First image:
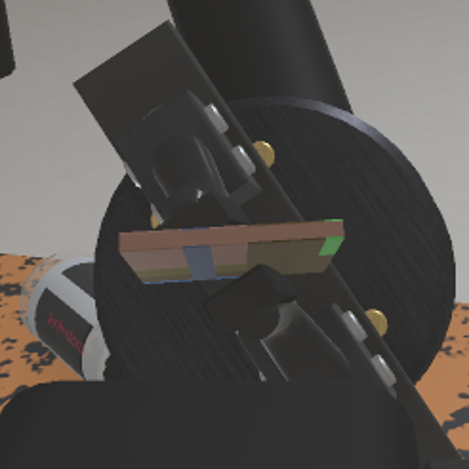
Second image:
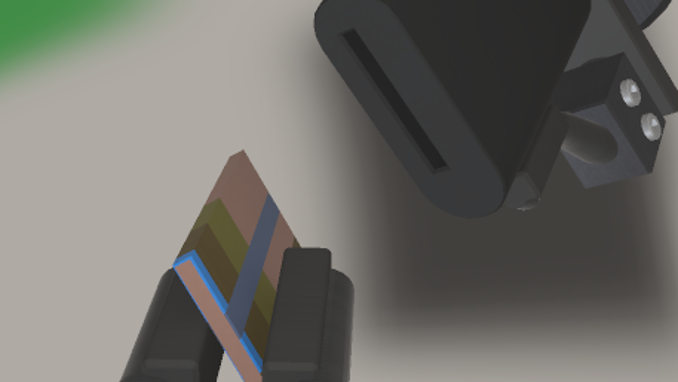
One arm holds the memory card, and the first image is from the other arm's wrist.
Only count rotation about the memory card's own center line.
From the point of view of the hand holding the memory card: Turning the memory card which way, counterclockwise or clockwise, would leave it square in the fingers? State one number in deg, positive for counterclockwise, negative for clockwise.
-30
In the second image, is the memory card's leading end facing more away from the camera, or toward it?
Away
